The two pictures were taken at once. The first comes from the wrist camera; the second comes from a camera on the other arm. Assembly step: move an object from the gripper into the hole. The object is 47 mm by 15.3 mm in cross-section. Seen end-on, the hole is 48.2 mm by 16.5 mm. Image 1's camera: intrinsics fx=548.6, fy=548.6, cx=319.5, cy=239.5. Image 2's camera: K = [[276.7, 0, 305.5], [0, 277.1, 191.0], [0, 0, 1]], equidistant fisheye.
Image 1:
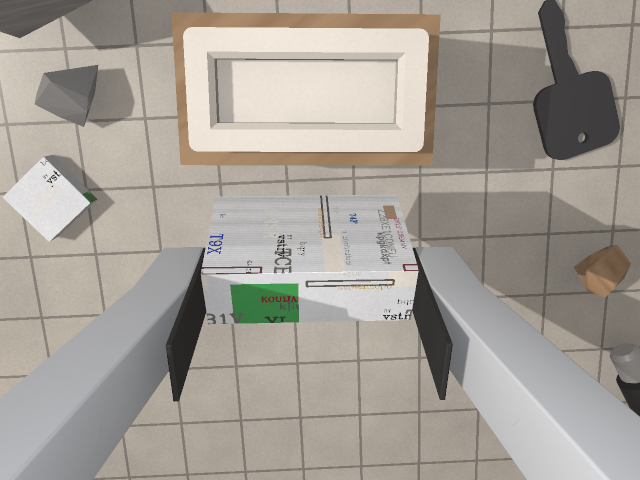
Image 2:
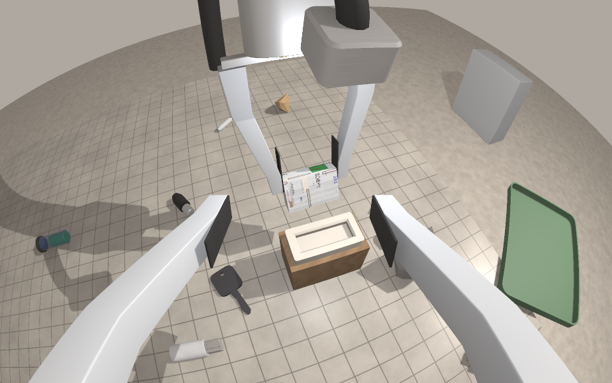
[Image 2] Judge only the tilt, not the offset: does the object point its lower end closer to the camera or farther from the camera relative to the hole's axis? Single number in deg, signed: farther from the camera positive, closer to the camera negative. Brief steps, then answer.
If it were straight, the object would be seen about 37° from end-on
It's seen about 58° from end-on
Its back end leans 58 - 37 = 21° farther from the camera, so its lower end points closer to the camera
Answer: -21
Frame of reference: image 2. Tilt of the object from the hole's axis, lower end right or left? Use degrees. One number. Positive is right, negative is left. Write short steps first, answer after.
Lower end at (312, 201)
30 mm back along its center line: (307, 172)
If it were straight, that would be at (313, 179)
The difference has a component of 6.7 px left
At about 1.2 px/mm, that's 6.7 / 1.2 = 5.6 mm
Its back end leans asin(5.6 / 30) = 11° that way, so its lower end points right
Answer: 11
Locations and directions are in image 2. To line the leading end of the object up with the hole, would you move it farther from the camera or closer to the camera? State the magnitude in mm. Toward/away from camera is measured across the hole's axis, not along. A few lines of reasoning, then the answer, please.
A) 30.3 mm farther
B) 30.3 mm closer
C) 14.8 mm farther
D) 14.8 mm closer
Lower end at (312, 201), hole at (324, 235)
Gap along the axis ≈ 6.0 mm
Pushed straight in, it lands at (312, 205)
Its miss has a component of 28.5 px farther from the camera
Scale that way ≈ 0.94 px/mm
Offset = 28.5 / 0.94 = 30.3 mm
Answer: B
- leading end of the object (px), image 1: (306, 219)
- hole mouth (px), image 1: (306, 91)
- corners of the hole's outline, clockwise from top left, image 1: (213, 58), (399, 59), (396, 123), (216, 123)
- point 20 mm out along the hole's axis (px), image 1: (306, 90)
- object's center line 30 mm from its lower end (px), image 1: (310, 296)
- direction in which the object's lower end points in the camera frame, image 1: [-0.05, -0.61, 0.79]
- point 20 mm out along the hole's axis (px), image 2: (326, 222)
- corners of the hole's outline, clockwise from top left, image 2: (295, 234), (346, 220), (354, 235), (301, 251)
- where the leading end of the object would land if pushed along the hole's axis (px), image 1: (306, 214)
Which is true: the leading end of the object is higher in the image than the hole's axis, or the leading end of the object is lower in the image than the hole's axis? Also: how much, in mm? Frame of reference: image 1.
lower, 33.1 mm
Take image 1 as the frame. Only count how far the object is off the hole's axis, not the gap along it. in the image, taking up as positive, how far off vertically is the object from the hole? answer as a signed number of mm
-33.1 mm
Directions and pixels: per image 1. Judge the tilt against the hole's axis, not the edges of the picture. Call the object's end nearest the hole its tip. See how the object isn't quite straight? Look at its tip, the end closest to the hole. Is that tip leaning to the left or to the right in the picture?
Left
